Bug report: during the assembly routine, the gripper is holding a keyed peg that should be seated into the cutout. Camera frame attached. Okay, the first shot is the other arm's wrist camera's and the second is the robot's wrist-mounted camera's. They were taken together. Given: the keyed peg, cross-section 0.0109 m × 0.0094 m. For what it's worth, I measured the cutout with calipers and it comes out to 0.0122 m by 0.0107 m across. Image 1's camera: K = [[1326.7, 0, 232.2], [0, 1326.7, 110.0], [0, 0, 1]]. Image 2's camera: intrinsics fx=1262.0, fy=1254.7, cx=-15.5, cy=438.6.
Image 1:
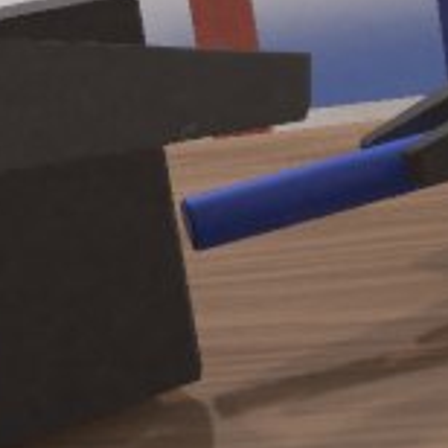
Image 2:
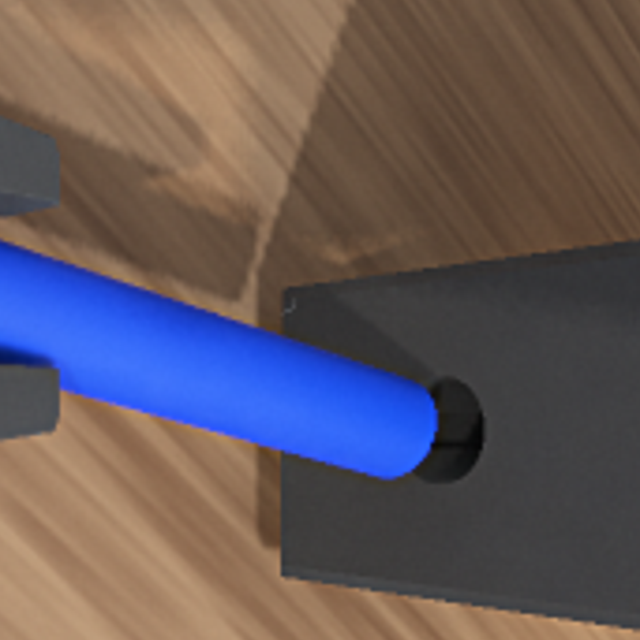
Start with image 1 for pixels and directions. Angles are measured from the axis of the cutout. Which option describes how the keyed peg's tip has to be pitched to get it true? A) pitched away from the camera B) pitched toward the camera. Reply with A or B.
B
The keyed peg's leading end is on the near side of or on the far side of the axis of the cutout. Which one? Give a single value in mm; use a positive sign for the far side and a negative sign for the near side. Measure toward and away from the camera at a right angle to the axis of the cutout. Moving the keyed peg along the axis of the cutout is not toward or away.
-0.6
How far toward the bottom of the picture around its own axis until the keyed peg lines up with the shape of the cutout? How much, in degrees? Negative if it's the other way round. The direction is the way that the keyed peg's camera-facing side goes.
-1
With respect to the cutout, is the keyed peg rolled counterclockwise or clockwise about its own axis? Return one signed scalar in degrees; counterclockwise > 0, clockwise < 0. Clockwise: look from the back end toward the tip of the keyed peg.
1
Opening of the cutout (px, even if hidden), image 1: [151, 242]
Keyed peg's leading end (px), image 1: [186, 221]
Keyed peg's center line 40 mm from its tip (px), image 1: [374, 170]
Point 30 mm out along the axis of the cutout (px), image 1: [285, 204]
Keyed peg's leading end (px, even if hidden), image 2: [397, 429]
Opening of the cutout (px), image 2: [438, 430]
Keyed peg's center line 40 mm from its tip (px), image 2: [48, 322]
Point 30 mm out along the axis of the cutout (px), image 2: [193, 428]
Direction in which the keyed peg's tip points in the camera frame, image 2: [0.83, 0.20, 0.52]
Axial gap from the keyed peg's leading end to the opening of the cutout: 7.9 mm
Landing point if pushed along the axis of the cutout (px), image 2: [456, 429]
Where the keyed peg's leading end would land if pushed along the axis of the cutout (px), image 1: [150, 232]
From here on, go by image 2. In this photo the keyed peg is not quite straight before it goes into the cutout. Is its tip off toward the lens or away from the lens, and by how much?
Away from the lens, 3°
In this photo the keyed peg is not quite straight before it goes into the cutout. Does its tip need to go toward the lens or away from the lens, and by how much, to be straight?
Toward the lens, 3°
